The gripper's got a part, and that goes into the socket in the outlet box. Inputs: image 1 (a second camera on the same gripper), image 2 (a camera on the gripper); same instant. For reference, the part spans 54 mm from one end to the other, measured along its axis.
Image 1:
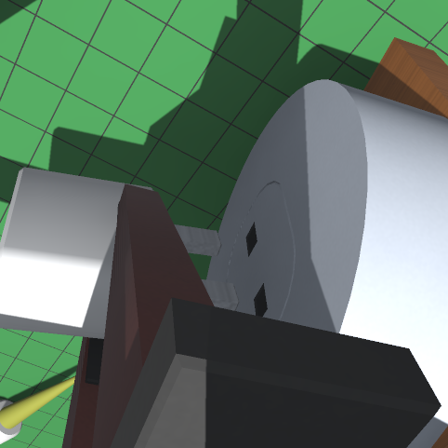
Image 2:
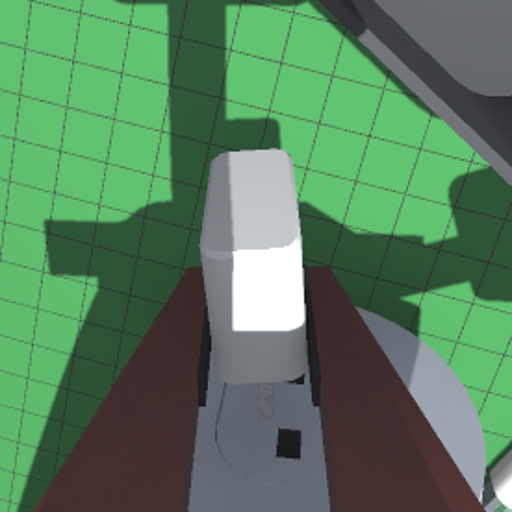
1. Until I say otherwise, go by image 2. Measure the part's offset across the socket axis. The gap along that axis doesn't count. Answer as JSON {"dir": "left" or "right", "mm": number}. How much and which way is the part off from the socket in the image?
{"dir": "left", "mm": 6.7}
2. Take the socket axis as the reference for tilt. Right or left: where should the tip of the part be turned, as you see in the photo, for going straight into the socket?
left
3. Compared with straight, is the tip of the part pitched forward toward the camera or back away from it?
The tip is pitched back away from the camera.
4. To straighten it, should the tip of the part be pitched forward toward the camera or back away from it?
The tip should be pitched forward toward the camera.
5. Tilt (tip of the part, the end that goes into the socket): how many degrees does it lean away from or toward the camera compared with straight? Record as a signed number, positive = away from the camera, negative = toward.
6°
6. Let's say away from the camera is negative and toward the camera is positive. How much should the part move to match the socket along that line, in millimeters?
+6.0 mm
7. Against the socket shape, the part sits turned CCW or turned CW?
CCW
